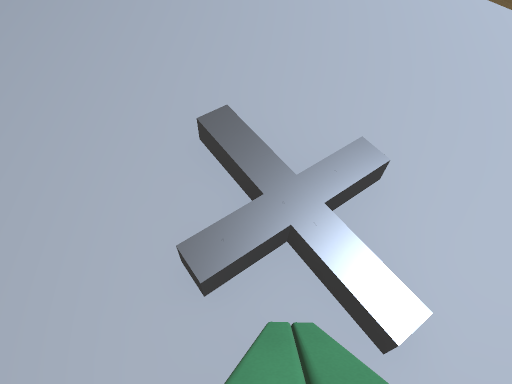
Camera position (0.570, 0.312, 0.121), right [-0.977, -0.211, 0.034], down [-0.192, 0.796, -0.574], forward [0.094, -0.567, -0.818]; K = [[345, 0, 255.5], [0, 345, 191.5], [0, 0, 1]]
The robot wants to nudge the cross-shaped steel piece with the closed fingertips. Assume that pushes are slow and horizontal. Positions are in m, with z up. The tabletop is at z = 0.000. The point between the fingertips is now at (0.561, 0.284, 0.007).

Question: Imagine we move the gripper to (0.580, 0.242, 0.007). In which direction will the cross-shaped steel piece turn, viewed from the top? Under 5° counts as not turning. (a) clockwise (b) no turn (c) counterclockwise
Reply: a
